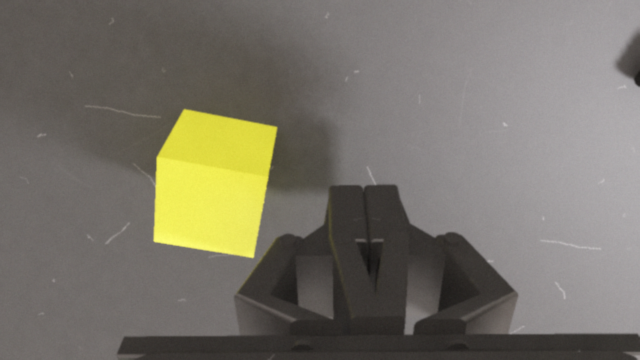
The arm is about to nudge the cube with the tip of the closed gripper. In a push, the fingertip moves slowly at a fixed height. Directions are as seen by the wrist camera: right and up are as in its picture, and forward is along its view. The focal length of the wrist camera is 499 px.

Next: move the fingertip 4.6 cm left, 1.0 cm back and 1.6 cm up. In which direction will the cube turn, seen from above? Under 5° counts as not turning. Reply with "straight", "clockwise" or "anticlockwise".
anticlockwise
